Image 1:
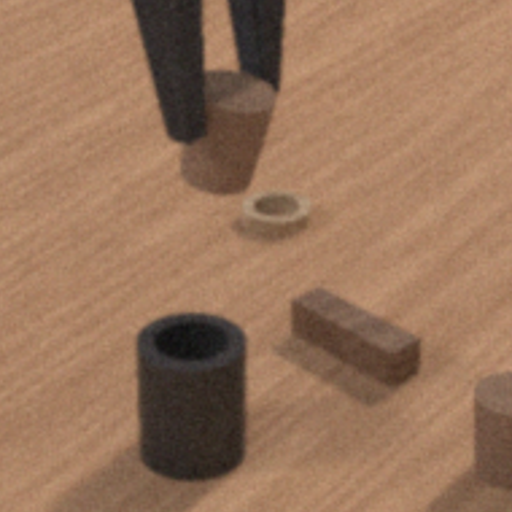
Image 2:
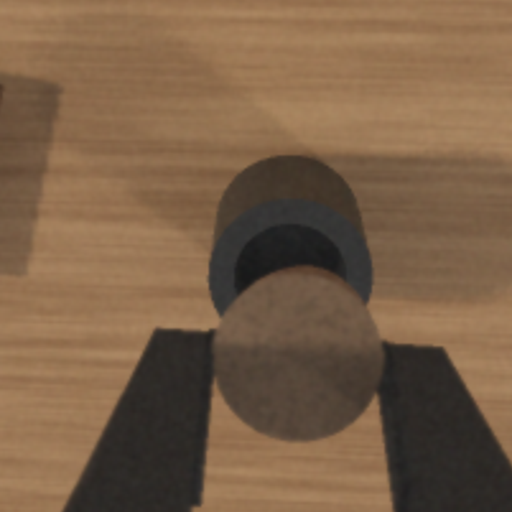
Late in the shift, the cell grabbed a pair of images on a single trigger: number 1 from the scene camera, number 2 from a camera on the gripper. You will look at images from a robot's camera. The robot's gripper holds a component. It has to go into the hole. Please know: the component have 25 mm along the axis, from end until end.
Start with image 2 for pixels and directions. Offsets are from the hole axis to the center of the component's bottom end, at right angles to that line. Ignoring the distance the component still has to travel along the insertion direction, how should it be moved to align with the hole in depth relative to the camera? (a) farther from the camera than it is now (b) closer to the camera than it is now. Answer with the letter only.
a
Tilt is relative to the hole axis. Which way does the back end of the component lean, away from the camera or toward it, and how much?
Toward the camera, 11 degrees.
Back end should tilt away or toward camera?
away
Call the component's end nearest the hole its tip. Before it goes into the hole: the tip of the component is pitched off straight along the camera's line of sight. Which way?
Away from the lens
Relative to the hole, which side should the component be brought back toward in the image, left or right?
Left
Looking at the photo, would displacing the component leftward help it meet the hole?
Yes
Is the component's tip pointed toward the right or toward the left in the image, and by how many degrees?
Toward the right, 3°
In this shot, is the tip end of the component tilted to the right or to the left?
It's tilted to the right.
